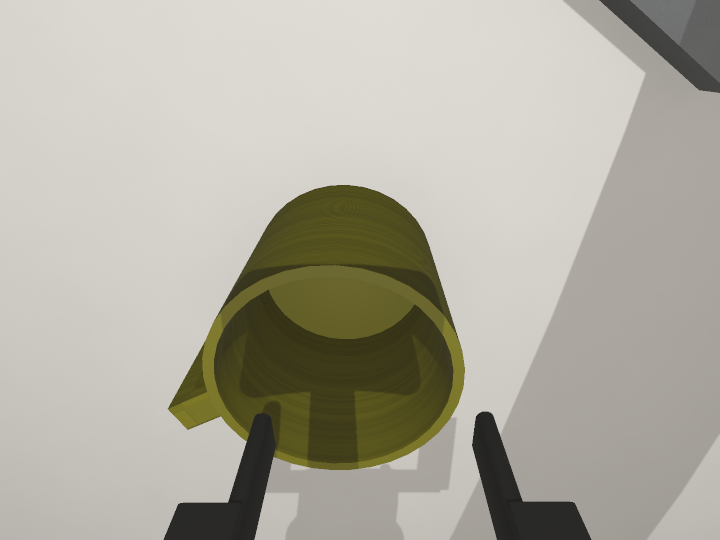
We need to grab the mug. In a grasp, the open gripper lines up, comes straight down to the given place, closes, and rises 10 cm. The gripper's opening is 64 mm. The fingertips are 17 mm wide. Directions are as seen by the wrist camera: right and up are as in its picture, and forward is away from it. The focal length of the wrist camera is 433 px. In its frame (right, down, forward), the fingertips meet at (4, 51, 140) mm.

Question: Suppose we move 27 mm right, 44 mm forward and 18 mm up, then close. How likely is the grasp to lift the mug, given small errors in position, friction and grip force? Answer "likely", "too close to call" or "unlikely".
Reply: likely

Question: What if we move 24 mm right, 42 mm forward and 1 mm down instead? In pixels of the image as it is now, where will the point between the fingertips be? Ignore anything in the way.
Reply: (428, 395)

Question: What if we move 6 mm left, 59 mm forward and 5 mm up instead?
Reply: (355, 371)
